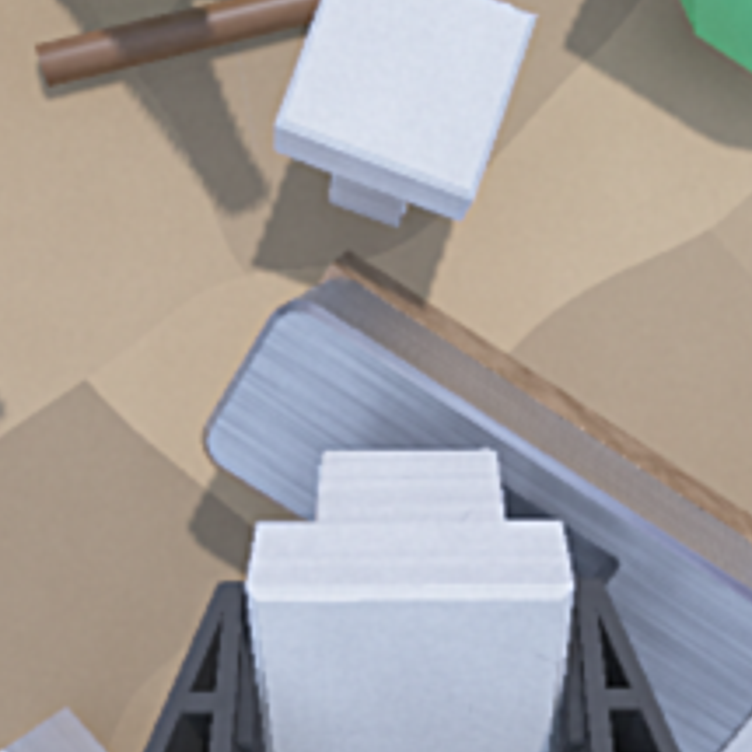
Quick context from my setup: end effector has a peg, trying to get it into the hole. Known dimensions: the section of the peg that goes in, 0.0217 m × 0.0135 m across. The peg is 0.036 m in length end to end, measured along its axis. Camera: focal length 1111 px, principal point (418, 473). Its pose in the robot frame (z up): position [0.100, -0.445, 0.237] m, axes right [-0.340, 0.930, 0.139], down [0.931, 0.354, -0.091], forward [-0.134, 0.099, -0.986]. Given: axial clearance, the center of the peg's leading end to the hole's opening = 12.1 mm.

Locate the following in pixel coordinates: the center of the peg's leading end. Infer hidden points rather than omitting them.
(409, 494)
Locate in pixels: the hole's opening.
(529, 558)
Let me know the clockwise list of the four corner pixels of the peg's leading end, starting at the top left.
(321, 451), (497, 450), (493, 536), (326, 537)
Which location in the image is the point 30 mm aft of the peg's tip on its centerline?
(410, 662)
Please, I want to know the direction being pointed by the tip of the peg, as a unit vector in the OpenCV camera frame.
[-0.01, -0.57, 0.82]
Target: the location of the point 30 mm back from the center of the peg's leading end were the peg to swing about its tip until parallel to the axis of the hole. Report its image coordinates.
(380, 577)
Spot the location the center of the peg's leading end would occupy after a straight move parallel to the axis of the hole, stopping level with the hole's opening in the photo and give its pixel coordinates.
(418, 470)
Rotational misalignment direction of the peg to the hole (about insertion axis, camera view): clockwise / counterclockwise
counterclockwise
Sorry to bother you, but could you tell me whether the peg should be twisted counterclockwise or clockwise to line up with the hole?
Clockwise
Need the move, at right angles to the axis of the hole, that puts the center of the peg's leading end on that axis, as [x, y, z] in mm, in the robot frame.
[5.9, 18.9, -0.8]
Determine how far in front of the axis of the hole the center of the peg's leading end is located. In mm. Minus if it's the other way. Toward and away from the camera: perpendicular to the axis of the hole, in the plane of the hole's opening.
+10
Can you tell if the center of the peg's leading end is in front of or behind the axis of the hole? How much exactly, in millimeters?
In front, 10 mm
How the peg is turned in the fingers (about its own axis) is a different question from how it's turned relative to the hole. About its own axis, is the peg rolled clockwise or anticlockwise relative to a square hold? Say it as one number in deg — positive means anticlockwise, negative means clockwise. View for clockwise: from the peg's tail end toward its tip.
0
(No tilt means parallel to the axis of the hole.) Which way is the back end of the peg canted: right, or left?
It's canted right.
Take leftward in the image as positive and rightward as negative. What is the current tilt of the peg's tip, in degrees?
8°
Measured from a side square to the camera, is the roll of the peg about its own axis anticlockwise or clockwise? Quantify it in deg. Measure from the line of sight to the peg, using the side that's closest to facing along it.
0 deg
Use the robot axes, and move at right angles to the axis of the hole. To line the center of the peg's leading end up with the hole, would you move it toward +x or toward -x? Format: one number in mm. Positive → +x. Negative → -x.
+6
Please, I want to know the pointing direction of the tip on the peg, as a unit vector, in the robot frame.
[-0.64, -0.13, -0.76]
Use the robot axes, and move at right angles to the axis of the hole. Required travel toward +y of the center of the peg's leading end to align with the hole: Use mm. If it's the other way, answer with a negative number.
+19
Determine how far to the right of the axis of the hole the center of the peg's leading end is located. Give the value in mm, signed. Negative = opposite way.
-17
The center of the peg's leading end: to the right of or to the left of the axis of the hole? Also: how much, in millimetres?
Left, 17 mm
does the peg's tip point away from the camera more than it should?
no
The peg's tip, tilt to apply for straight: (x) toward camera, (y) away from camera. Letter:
y
